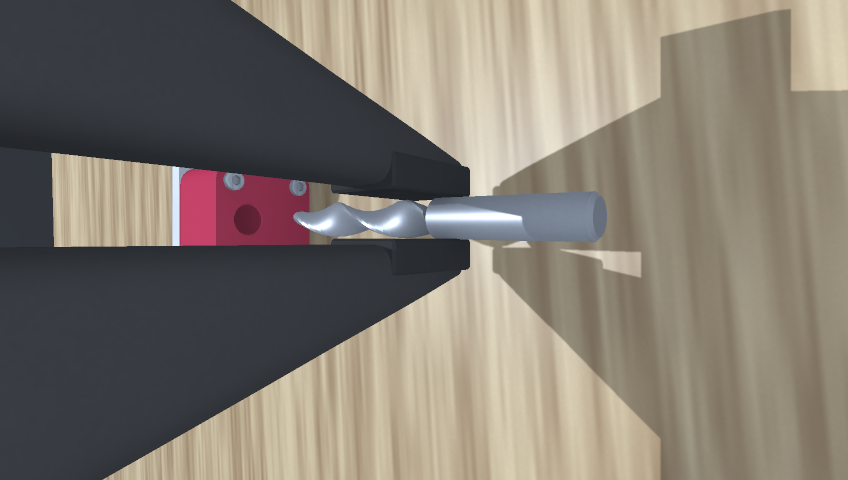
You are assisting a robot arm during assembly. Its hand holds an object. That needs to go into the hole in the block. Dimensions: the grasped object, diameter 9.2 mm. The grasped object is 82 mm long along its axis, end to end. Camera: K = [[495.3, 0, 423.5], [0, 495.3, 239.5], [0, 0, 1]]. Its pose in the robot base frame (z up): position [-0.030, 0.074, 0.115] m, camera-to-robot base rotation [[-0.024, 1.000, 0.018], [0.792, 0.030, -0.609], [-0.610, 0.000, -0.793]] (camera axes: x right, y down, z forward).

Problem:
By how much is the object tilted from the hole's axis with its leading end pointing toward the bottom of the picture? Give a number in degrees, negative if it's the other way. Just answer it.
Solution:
-1
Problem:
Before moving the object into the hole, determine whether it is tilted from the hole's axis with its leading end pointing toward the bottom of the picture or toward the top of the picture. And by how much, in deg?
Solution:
up, 1°
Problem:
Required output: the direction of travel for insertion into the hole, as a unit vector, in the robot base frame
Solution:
[0.03, -1.00, 0.00]
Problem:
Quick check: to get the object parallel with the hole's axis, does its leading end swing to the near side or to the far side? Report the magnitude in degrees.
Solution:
near side, 1°
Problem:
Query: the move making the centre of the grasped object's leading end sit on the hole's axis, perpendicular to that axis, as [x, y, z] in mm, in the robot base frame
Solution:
[-0.7, 0.0, -0.2]
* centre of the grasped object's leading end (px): (306, 219)
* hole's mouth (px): (248, 219)
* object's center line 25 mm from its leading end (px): (370, 219)
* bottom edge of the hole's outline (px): (249, 234)
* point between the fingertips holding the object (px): (439, 219)
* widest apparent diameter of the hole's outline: 30 px
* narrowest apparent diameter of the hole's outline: 26 px
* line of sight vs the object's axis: 39°
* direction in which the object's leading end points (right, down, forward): [-0.79, -0.02, 0.62]
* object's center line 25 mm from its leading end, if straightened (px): (371, 217)
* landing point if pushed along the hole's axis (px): (248, 221)
